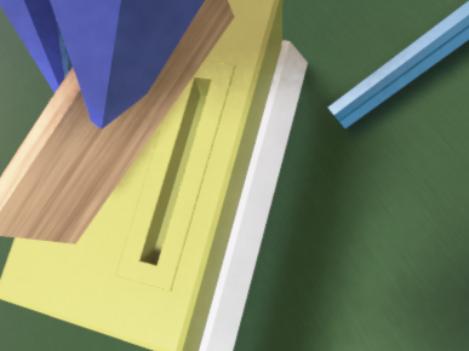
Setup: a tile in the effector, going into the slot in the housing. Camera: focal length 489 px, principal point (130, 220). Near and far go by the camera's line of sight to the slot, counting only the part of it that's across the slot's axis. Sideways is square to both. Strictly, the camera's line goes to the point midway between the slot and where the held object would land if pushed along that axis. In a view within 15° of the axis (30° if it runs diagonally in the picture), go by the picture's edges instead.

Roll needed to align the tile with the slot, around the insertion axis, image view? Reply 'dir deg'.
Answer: ccw 23.9
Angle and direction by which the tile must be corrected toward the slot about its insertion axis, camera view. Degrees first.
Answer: 23.9° counterclockwise
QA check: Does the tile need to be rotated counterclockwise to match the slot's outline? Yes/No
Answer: Yes
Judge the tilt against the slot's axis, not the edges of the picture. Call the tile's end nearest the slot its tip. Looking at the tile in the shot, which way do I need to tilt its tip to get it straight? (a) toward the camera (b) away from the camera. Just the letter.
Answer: a
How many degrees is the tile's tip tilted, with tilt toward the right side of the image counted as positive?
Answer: 10.0°
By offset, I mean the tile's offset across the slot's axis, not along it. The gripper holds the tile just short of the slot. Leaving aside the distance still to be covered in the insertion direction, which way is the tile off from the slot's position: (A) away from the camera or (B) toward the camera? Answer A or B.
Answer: B
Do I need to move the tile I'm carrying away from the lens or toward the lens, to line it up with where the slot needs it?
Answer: I need to move it away from the lens.
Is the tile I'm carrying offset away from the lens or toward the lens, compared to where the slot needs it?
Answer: It's offset toward the lens.
